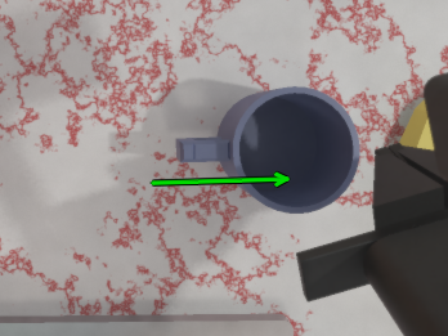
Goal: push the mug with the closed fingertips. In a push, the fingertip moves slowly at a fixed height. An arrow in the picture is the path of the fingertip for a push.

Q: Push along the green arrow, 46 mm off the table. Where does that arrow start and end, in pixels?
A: From (153, 182) to (286, 179)

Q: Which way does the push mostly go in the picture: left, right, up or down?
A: right

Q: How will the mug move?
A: It slides, and turns counterclockwise by about 40° (seen from above).
